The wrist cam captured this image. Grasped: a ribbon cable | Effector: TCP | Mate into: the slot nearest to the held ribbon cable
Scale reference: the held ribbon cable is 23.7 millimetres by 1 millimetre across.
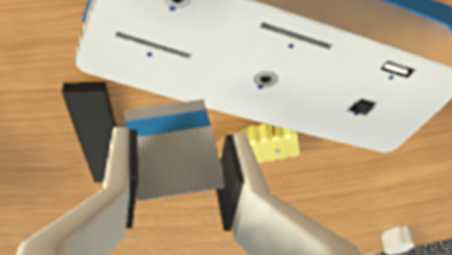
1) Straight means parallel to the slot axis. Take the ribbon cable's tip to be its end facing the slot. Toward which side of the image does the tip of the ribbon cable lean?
Left
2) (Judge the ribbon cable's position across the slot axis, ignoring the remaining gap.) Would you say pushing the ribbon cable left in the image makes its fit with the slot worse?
No
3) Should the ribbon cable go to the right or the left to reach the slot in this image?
The left
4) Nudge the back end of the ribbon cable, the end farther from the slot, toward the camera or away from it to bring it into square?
Away from it
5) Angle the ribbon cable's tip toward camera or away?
toward
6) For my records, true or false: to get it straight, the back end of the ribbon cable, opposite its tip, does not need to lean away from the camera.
False
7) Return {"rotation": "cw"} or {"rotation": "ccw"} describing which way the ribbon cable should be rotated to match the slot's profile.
{"rotation": "cw"}
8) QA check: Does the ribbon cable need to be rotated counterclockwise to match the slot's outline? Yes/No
No
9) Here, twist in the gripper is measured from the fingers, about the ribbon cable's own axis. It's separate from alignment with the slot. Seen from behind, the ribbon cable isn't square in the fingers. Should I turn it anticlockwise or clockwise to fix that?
clockwise
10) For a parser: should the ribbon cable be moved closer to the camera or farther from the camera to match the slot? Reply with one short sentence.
It should be moved closer to the camera.
